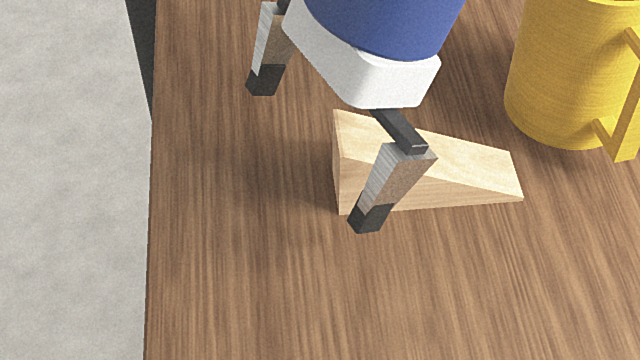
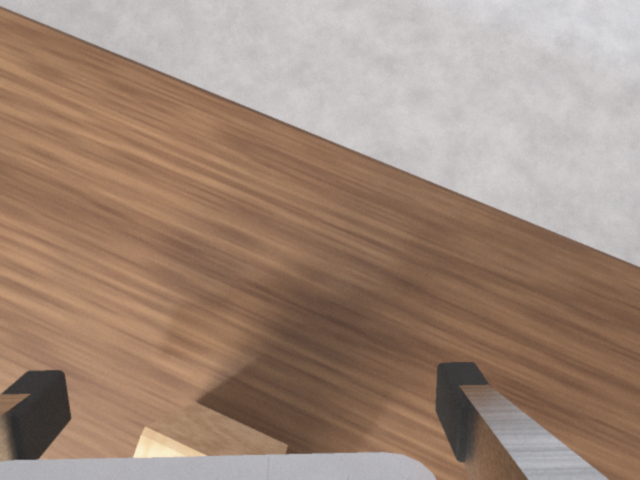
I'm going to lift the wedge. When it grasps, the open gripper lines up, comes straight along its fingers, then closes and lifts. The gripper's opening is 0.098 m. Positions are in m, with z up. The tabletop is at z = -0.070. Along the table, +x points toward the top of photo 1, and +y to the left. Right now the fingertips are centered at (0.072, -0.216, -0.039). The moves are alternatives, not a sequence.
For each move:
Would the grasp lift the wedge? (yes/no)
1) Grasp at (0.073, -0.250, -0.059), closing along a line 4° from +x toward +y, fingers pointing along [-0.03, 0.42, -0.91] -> yes
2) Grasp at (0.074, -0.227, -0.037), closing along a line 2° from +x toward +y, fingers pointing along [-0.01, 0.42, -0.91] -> yes
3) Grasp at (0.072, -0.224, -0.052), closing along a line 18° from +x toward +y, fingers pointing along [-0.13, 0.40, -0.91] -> yes
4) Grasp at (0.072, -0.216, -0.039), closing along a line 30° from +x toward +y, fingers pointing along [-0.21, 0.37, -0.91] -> no
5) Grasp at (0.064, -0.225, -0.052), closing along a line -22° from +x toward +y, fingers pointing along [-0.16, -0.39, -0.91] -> no
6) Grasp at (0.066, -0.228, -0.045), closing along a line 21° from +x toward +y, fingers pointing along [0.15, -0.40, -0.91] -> no
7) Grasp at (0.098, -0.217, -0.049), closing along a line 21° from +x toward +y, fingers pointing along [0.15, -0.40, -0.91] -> no
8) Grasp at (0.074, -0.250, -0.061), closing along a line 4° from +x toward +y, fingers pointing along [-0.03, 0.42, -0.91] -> yes
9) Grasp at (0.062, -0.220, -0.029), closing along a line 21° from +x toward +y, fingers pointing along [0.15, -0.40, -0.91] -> no
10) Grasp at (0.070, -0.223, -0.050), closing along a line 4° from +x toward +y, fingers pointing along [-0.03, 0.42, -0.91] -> yes
